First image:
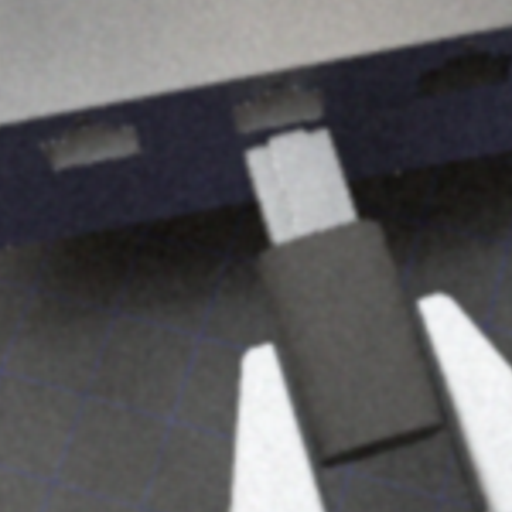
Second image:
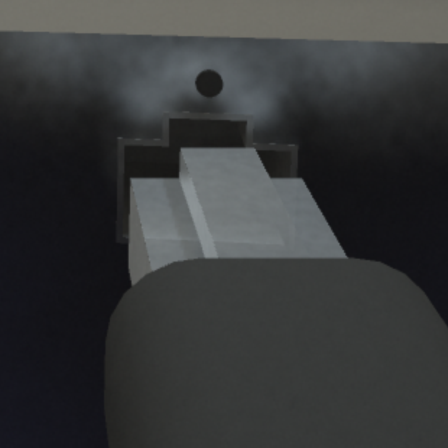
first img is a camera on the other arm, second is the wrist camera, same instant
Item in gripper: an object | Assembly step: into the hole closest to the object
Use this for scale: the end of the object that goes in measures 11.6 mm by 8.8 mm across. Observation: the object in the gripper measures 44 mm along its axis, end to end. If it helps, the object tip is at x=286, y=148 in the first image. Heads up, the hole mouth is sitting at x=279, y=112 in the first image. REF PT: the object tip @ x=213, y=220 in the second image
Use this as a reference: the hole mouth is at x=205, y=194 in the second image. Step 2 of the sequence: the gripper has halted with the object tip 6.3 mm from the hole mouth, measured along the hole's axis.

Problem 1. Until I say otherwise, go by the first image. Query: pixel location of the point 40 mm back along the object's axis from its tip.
x=373, y=417
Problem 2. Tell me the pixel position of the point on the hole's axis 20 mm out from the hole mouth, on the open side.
x=306, y=238
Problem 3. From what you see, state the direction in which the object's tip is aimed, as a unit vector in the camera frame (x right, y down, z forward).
[-0.28, -0.91, 0.30]
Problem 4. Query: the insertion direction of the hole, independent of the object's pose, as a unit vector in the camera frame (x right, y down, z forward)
[-0.19, -0.90, 0.39]
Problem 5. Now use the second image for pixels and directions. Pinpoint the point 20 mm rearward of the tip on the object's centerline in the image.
x=292, y=435
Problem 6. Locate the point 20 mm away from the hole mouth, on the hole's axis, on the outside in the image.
x=239, y=345
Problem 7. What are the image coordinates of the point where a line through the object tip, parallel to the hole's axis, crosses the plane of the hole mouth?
x=205, y=183
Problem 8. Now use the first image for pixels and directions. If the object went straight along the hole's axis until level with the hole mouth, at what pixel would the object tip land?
x=278, y=109
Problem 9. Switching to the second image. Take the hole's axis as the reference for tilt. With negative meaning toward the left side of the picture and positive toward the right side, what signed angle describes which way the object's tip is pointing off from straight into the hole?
-4°
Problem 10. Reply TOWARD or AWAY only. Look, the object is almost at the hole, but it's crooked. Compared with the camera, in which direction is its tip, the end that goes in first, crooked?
TOWARD
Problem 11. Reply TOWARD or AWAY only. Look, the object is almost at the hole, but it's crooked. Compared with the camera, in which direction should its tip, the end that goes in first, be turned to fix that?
AWAY
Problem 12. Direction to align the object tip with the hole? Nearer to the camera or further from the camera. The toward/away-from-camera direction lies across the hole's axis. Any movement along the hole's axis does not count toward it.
Further
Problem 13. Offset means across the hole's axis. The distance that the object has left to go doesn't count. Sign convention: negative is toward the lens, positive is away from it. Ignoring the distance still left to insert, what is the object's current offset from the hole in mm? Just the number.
-0.8
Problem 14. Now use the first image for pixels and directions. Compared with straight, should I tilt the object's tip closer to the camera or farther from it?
Farther from the camera.
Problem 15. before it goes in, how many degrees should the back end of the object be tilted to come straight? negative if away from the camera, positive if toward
+5°
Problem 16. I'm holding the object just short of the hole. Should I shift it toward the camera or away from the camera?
I should shift it away from the camera.
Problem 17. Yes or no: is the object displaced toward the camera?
Yes
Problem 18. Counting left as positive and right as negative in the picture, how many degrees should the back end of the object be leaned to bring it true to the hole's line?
5°
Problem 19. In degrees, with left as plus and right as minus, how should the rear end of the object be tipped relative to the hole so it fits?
+5°
